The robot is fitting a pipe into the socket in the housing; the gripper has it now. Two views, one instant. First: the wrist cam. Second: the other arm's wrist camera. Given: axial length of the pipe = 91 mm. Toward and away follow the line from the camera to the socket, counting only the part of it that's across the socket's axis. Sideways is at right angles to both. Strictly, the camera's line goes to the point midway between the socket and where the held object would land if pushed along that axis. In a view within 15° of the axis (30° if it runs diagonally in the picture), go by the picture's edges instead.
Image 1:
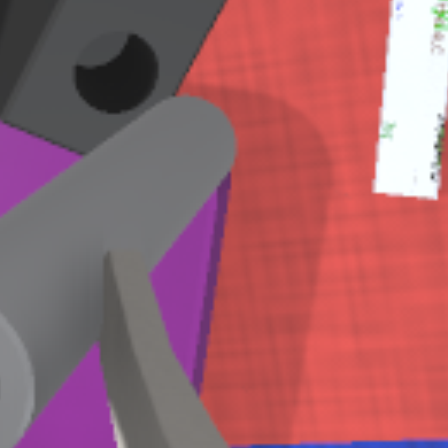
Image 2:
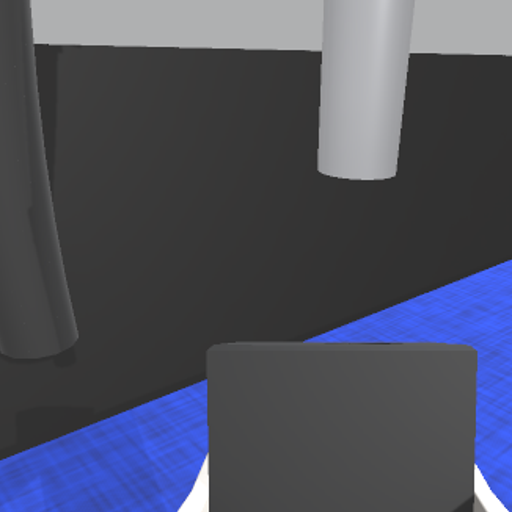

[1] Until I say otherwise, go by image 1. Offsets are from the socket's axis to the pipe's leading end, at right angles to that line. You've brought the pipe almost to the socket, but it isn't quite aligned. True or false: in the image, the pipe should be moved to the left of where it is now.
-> True
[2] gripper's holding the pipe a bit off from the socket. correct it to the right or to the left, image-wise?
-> to the left
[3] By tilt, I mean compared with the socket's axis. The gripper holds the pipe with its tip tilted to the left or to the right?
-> The tip is tilted to the right.
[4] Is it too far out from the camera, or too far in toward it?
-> Too far out from the camera, 2.9 mm.
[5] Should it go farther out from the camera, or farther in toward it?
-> Farther in toward the camera, 2.9 mm.
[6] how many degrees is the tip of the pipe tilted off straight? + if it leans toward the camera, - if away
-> -22°
